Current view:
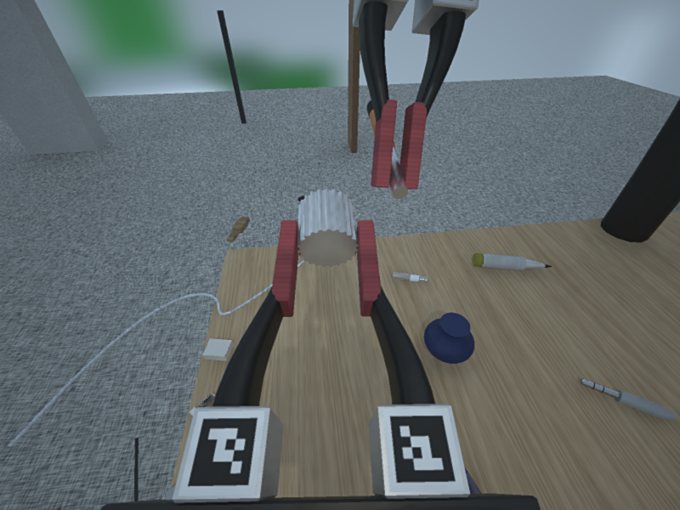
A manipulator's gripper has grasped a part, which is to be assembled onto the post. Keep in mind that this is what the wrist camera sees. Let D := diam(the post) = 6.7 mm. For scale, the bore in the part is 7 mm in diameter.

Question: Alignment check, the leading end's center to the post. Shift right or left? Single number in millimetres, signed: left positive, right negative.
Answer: -31
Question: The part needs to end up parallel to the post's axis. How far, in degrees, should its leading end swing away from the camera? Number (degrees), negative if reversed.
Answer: 2
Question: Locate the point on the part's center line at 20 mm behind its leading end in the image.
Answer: x=328, y=247
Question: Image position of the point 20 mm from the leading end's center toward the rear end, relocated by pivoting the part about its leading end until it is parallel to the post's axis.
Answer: x=328, y=246
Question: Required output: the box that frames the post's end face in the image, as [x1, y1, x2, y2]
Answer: [392, 186, 408, 199]
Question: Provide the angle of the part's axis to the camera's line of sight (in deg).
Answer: 45°
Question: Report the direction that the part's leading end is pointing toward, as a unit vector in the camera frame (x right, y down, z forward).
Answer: [-0.06, -0.80, 0.60]
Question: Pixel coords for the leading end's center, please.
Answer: x=326, y=209
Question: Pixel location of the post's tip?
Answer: x=400, y=193
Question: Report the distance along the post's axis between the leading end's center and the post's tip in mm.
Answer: 4 mm
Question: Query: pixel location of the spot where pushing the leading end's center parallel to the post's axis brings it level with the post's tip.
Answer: x=325, y=204
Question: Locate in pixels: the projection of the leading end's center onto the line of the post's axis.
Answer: x=401, y=198
